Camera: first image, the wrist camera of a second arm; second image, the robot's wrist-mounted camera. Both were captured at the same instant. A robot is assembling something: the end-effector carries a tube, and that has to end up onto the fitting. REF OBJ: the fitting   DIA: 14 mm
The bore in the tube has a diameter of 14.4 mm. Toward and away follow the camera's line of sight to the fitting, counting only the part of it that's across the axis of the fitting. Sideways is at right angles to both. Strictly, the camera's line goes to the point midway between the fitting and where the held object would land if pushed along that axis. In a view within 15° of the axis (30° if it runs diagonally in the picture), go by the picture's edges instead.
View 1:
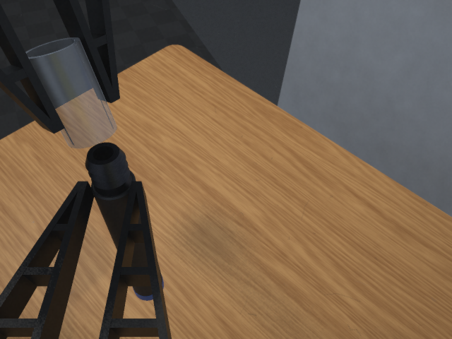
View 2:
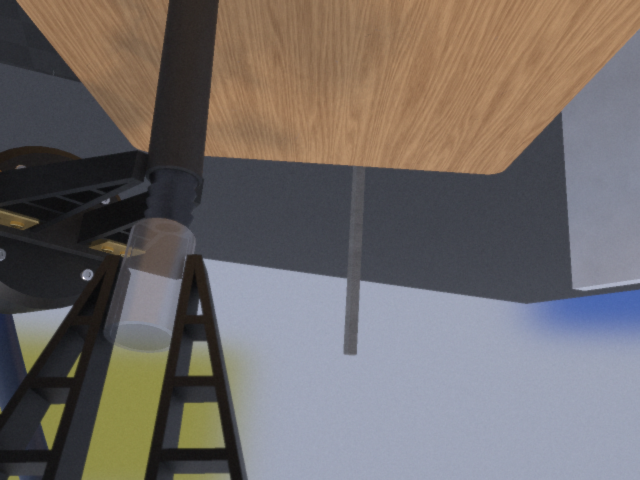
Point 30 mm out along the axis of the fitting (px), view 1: (77, 77)
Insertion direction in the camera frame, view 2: [0.00, -0.94, 0.34]
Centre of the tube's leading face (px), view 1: (92, 134)
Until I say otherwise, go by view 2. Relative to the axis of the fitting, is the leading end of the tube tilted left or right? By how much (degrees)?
4.4 degrees right
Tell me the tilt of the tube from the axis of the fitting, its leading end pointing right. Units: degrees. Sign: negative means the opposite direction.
4.4
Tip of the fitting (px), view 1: (103, 153)
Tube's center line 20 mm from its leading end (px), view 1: (66, 79)
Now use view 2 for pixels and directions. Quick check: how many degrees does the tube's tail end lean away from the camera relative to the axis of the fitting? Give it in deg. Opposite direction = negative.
-16.0
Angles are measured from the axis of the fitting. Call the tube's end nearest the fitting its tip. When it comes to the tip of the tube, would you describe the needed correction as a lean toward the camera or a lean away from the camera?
Toward
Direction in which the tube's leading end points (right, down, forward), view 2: [-0.01, -0.80, 0.60]
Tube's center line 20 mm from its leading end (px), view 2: (149, 300)
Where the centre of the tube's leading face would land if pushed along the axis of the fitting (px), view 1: (96, 144)
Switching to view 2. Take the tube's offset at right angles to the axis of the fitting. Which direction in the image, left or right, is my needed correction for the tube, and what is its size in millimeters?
Right, 0.8 mm
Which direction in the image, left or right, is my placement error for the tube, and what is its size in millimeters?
Left, 0.8 mm
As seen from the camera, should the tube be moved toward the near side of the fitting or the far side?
far
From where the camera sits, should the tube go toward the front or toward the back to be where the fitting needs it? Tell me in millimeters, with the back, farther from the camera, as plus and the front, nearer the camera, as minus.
+5.2 mm
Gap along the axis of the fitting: 4.7 mm
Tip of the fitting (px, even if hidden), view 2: (168, 227)
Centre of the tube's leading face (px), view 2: (163, 237)
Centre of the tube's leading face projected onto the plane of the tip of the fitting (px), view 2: (165, 221)
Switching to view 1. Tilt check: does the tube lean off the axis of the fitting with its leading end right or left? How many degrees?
5.6 degrees right
